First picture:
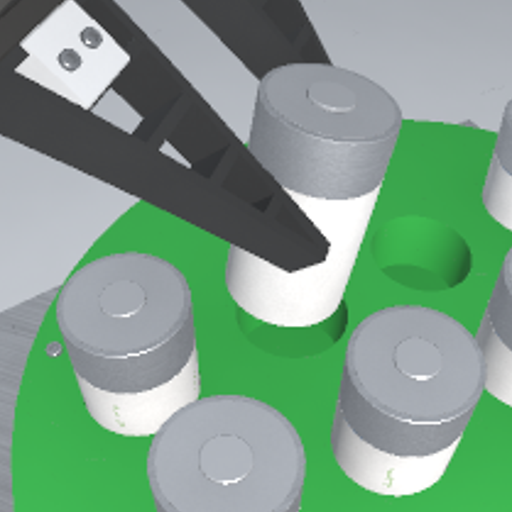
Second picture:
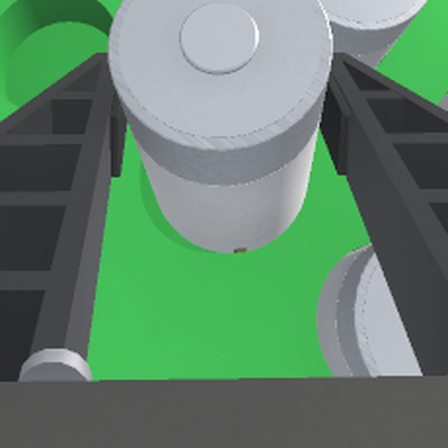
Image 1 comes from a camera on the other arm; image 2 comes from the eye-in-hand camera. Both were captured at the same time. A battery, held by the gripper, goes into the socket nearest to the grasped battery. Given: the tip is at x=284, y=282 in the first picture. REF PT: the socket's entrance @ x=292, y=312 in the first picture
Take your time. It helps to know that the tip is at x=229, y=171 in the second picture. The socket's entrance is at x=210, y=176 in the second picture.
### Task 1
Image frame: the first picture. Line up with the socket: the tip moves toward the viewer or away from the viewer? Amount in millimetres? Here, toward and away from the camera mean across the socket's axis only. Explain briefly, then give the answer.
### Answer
Tip at x=284, y=282, socket at x=292, y=312
Gap along the axis ≈ 16.4 mm
Pushed straight in, it lands at x=282, y=318
Its miss has a component of 6.9 px toward the viewer
Scale that way ≈ 2.63 px/mm
Offset = 6.9 / 2.63 = 2.6 mm
Answer: 2.6 mm away

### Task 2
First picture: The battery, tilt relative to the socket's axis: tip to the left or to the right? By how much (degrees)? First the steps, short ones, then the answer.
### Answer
Tip at x=284, y=282
50 mm back along its center line: x=321, y=137
If it were straight, that would be at x=289, y=141
The difference has a component of 32.3 px to the right
At about 4.35 px/mm, that's 32.3 / 4.35 = 7.4 mm
Its top leans asin(7.4 / 50) = 9° that way, so its tip points to the left
Answer: 9° left
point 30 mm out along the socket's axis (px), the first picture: x=296, y=242
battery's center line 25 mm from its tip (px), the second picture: x=226, y=129
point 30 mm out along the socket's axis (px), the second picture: x=217, y=148
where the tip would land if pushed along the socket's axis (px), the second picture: x=224, y=185

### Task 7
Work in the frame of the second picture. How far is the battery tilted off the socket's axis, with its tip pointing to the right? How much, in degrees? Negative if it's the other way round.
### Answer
+5
